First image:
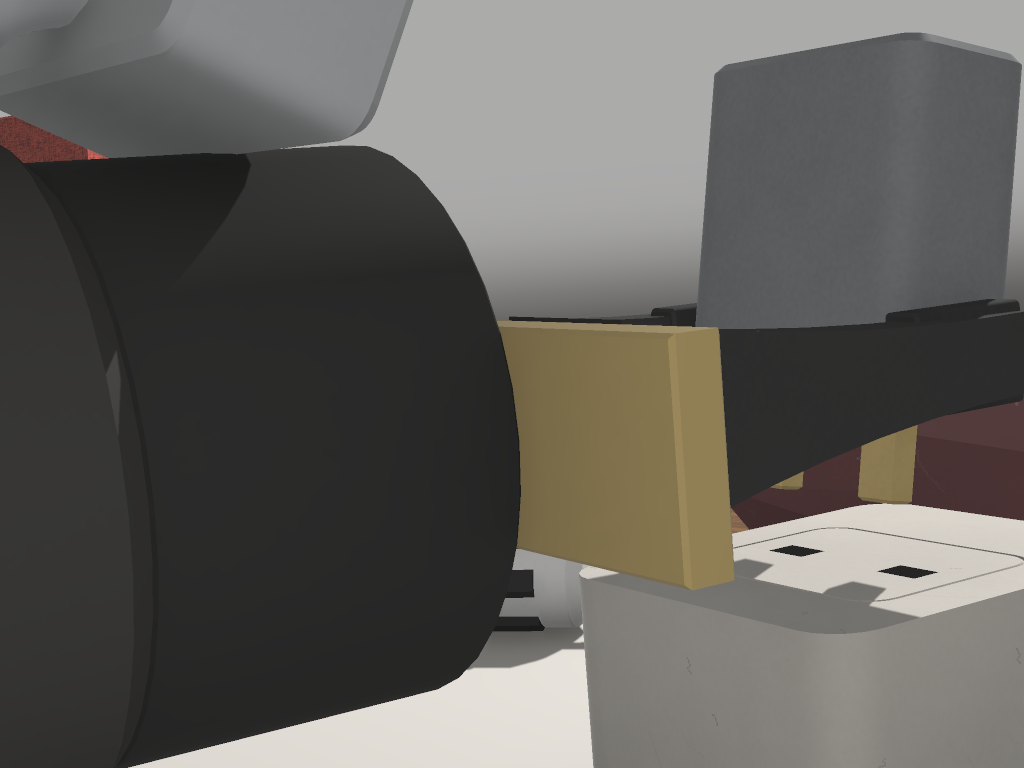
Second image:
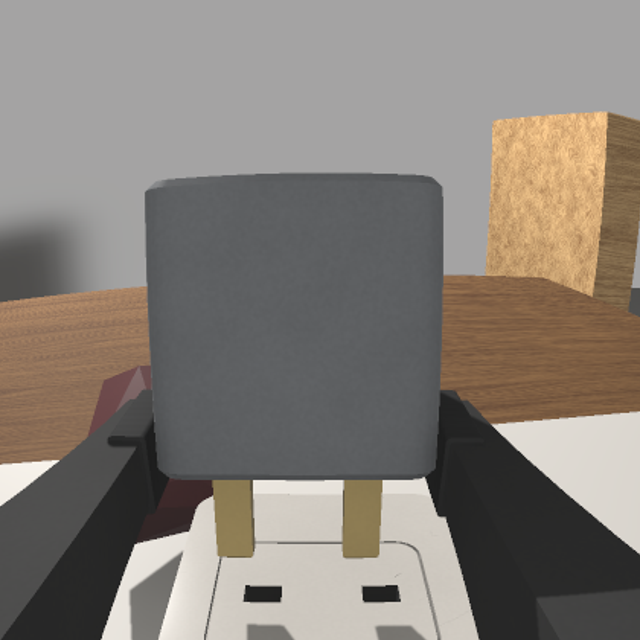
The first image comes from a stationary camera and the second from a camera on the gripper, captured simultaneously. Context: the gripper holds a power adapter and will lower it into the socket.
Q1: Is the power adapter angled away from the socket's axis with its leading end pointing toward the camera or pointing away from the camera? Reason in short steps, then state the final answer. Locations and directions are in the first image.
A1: If it were straight, the power adapter would be seen about 79° from end-on
It's seen about 87° from end-on
Its upper end leans 87 - 79 = 8° away from the camera, so its leading end points toward the camera
Answer: toward
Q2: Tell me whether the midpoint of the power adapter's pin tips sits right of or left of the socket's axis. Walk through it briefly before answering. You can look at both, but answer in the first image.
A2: Leading end at (829, 494), socket at (849, 560)
Gap along the axis ≈ 8.9 mm
Pushed straight in, it lands at (832, 555)
Its miss has a component of 17.1 px left
Scale that way ≈ 7.11 px/mm
Offset = 17.1 / 7.11 = 2.4 mm
Answer: left
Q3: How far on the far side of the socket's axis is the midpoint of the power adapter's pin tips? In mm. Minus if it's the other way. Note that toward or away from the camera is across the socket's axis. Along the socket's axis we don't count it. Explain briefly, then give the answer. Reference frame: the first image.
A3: The first image: leading end at (829, 494), socket at (849, 560)
The second image: leading end at (298, 554), socket at (322, 594)
Let g be the gap along the axis, d the offset away from the first image's camera, and s the offset to the right in the first image
s ≈ -2.4 mm
In the first image it looks 9.5 mm out along the axis: 0.98 g + 0.22 d = 9.5
In the second image it looks -4.4 mm across the axis (right is positive): -0.75 d + 0.66 s = -4.4
Solving: g = 8.9 mm, d = 3.8 mm
Answer: 3.8
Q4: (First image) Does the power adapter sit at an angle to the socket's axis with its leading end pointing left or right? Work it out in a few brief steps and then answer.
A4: Leading end at (829, 494)
50 mm back along its center line: (855, 148)
If it were straight, that would be at (808, 144)
The difference has a component of 46.5 px right
At about 7.17 px/mm, that's 46.5 / 7.17 = 6.5 mm
Its upper end leans asin(6.5 / 50) = 7° that way, so its leading end points left
Answer: left
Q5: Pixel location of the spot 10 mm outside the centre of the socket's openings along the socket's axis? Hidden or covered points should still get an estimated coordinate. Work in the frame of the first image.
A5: (846, 491)
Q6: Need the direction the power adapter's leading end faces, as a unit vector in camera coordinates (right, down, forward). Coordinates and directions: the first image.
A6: [-0.07, 1.00, 0.00]
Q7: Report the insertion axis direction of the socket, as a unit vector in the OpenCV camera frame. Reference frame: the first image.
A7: [0.08, 0.99, 0.11]
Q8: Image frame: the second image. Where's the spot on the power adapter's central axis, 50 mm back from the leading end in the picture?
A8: (295, 262)
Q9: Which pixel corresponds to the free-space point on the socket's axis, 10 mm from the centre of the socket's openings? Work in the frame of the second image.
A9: (323, 552)
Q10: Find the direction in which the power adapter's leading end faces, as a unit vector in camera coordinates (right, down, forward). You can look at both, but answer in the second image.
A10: [0.01, 0.96, 0.27]
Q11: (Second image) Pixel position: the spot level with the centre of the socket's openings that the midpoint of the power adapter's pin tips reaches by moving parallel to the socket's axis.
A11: (298, 591)
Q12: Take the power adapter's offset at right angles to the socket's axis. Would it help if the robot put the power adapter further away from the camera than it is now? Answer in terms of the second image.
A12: No
